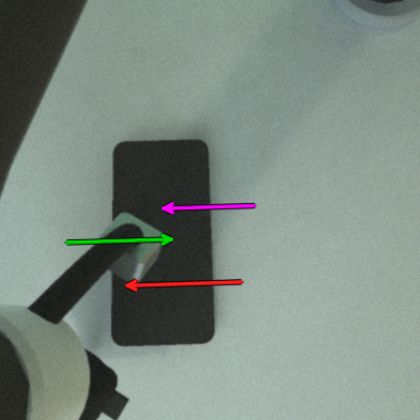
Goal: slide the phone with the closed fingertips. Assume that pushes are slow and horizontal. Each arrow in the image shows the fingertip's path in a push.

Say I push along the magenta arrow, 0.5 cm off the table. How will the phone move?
It slides, and turns counterclockwise by about 25° (seen from above).
